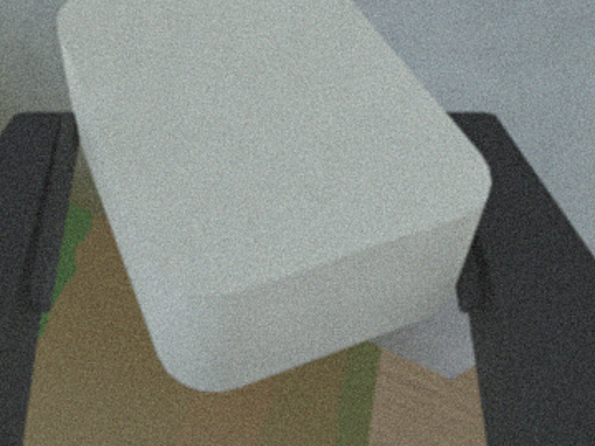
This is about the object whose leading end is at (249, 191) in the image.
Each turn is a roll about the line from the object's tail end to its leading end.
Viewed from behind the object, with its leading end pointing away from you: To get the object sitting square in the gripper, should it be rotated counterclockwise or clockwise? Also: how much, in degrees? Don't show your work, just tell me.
23° clockwise

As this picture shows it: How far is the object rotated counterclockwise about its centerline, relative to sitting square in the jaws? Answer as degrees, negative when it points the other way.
23
